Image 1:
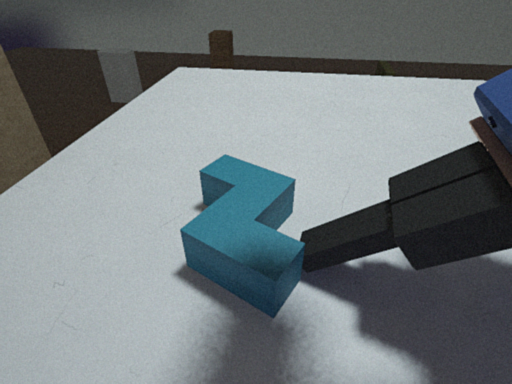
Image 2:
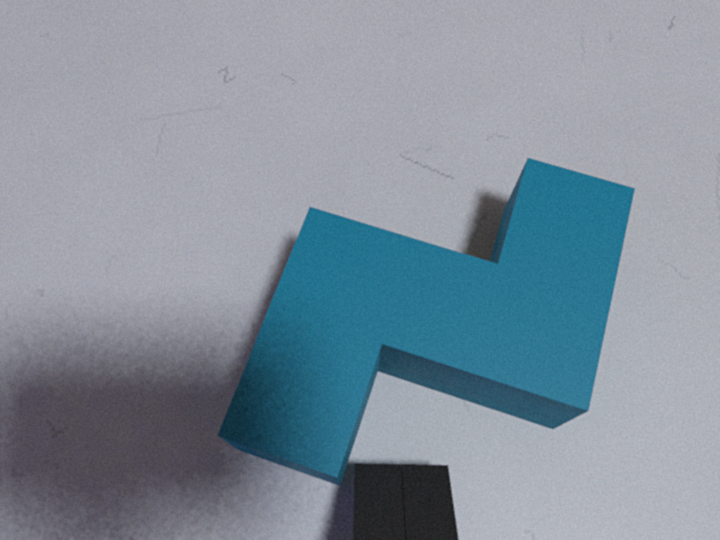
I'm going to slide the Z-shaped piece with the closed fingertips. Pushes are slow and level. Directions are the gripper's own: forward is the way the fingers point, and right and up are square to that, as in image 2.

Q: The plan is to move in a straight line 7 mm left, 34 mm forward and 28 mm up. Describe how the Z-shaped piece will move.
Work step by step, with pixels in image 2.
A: The push goes from [400, 477] to [372, 294].
In image 2, it goes mostly up.
The center of mass is at [434, 320]. Projected to the push's height, it's at [431, 329].
The push's line passes left of the center of mass.
Pushing up, left of the center of mass, turns it clockwise.
Answer: It slides, and turns clockwise by about 15° (seen from above).

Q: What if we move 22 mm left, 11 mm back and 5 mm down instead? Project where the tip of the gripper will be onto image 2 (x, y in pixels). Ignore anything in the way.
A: [299, 530]

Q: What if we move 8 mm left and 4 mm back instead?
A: [366, 491]
